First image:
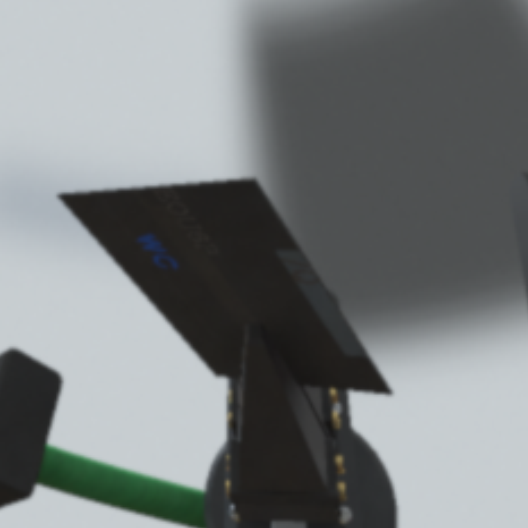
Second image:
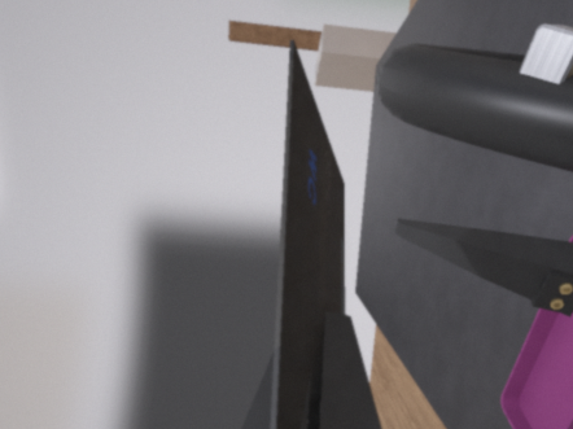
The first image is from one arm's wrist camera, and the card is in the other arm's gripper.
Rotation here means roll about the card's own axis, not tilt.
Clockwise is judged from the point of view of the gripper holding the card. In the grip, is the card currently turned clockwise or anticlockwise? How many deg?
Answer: 16° anticlockwise
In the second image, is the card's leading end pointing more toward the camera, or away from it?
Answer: away
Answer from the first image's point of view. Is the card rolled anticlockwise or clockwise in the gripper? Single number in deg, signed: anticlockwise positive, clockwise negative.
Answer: -16
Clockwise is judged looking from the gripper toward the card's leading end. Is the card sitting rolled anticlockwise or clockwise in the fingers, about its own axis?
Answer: anticlockwise
